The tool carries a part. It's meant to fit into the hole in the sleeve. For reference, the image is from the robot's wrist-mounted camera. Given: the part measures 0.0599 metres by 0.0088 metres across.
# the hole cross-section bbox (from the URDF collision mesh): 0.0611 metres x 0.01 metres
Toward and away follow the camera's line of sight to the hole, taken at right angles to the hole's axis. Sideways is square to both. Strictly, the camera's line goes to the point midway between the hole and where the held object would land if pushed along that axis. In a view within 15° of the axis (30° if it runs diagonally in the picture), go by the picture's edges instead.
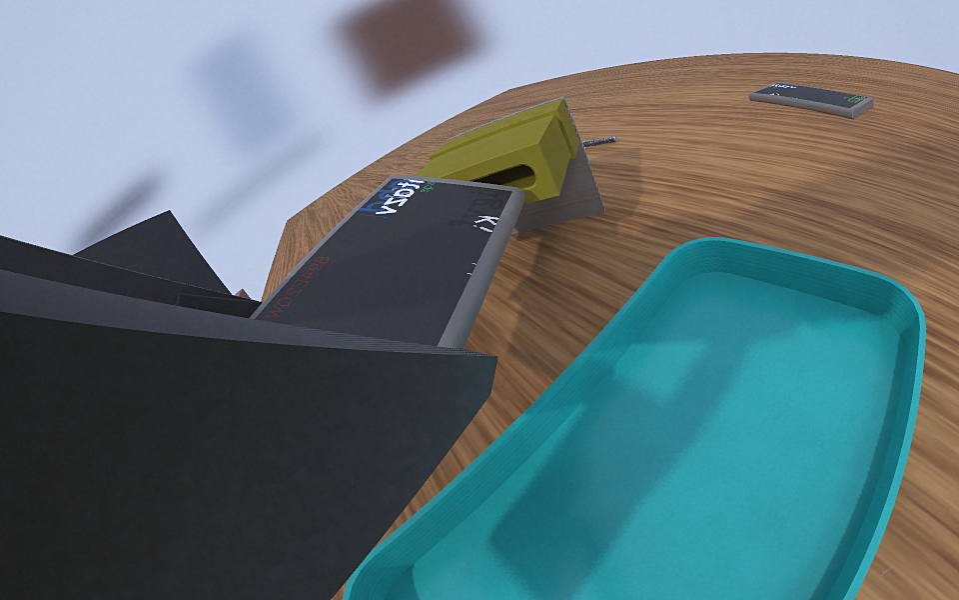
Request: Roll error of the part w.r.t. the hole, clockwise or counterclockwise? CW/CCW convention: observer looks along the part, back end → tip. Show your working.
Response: Across its tip, its midline runs from (391, 182) to (522, 197)
Matched to the hole, that would run from (400, 208) to (517, 166)
So it's rolled about 26° clockwise
So: Clockwise

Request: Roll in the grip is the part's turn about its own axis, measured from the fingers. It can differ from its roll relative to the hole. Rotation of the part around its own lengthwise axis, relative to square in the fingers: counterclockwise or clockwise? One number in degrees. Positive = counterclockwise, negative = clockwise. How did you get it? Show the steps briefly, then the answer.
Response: Across its tip, its midline runs from (391, 182) to (522, 197)
Square in the fingers, that would run from (391, 184) to (523, 194)
So it's rolled about 2° clockwise
So: -2

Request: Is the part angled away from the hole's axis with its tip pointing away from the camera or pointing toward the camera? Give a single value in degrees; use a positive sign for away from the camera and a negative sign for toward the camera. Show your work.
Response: If it were straight, the part would be seen about 33° from end-on
It's seen about 32° from end-on
Its back end leans 33 - 32 = 1° toward the camera, so its tip points away from the camera
So: 1

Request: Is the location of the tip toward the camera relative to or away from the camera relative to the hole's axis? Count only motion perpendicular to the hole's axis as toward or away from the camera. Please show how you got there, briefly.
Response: Tip at (453, 188), hole at (468, 194)
Gap along the axis ≈ 5.6 mm
Pushed straight in, it lands at (458, 182)
Its miss has a component of 2.9 px toward the camera
Scale that way ≈ 1.97 px/mm
Offset = 2.9 / 1.97 = 1.5 mm
So: Toward
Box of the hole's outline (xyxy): [412, 167, 535, 219]
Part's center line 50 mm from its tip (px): (402, 254)
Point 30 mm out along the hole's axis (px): (443, 229)
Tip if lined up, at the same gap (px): (464, 200)
